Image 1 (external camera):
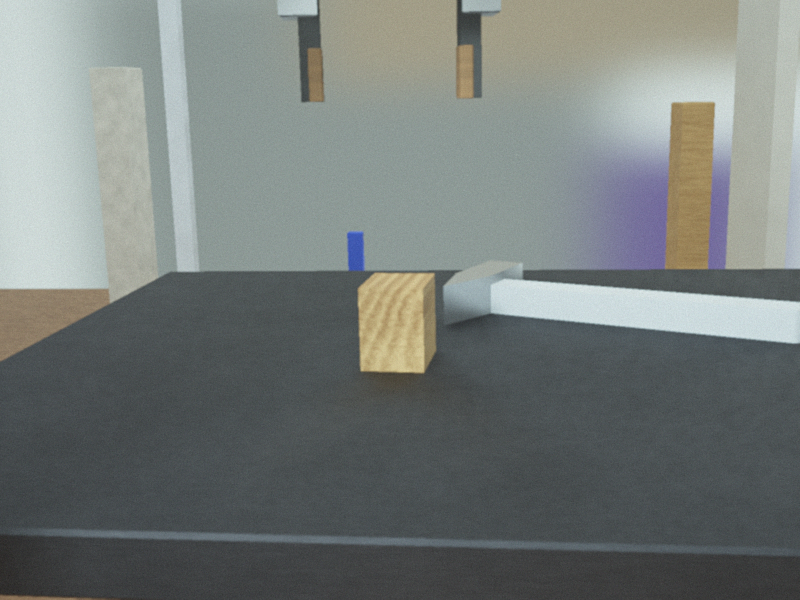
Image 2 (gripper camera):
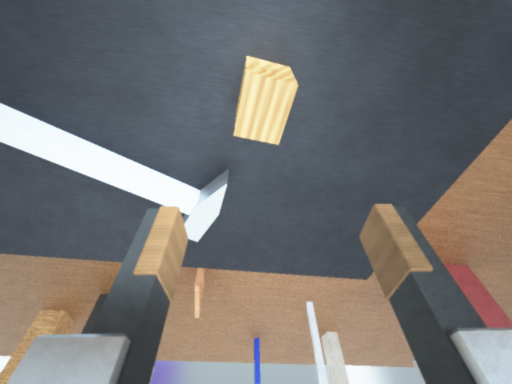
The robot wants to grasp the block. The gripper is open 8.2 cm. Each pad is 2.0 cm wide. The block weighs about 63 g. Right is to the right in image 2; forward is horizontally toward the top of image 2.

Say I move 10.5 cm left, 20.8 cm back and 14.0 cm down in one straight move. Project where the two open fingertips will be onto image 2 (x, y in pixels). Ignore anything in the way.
(161, 246) and (217, 246)

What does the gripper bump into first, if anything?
Nothing

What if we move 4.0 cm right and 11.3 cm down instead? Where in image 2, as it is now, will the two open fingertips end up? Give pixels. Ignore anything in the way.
(263, 117) and (363, 117)

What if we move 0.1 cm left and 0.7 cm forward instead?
(179, 212) and (369, 210)

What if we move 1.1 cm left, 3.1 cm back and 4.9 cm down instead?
(191, 200) and (310, 199)

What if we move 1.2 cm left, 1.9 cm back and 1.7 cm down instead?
(175, 222) and (322, 220)

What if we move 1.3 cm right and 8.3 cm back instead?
(227, 304) and (346, 303)

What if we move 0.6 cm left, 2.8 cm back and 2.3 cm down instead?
(191, 225) and (327, 223)

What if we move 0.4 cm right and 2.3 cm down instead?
(201, 190) and (357, 189)

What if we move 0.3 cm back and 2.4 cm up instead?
(173, 274) and (384, 272)
